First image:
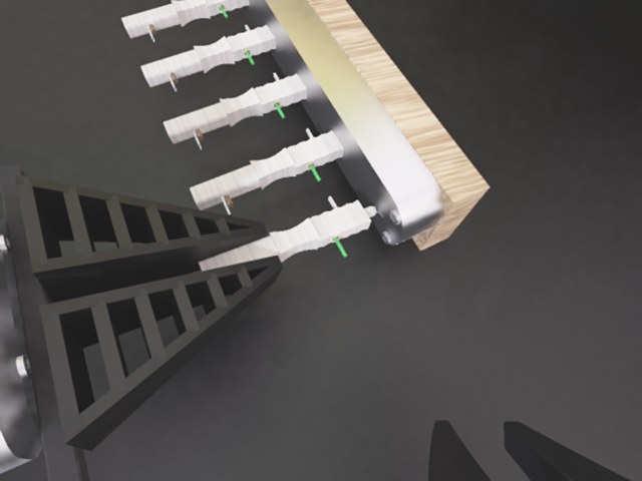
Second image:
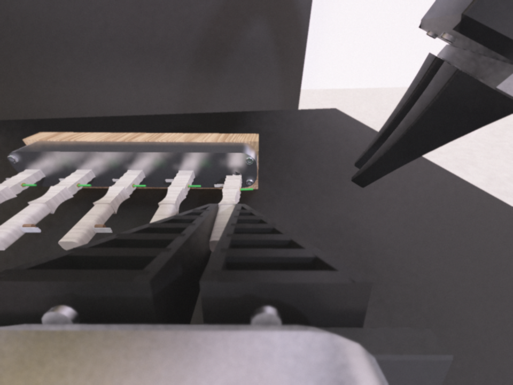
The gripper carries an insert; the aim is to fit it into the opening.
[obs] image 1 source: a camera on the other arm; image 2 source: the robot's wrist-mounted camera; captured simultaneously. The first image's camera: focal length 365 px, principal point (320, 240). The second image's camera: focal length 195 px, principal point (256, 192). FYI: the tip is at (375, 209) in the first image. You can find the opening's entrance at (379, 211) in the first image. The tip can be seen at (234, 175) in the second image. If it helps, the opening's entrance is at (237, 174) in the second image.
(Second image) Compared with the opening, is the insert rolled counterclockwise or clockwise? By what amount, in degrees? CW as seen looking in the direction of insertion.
Can't tell exactly from this view: probably between 27.0 degrees clockwise and 25.0 degrees counterclockwise. I'd look again from closer, or from another side.
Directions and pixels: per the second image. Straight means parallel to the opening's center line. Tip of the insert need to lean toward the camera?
Yes
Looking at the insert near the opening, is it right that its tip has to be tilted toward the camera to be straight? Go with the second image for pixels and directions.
Yes
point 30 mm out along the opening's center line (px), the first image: (312, 240)
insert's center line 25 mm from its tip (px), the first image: (320, 230)
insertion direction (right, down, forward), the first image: [0.90, -0.40, 0.18]
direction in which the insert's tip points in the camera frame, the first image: [0.89, -0.35, 0.30]
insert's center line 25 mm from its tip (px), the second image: (231, 192)
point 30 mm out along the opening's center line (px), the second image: (233, 200)
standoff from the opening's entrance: 0.8 mm
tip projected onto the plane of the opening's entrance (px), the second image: (235, 175)
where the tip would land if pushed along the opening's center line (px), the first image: (376, 208)
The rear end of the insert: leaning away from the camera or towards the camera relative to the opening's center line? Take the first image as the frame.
towards
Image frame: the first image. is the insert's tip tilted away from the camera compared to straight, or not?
yes
